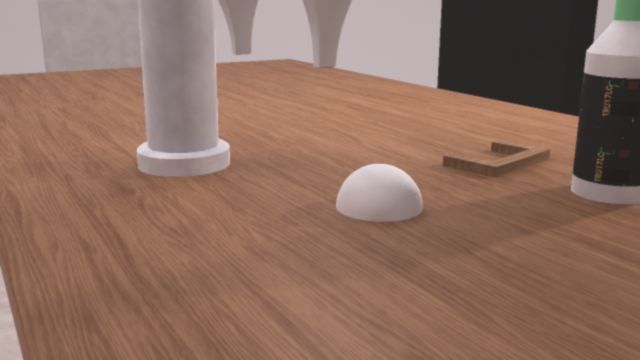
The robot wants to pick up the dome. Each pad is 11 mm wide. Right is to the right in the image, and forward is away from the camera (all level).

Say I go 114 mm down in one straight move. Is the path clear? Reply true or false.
true
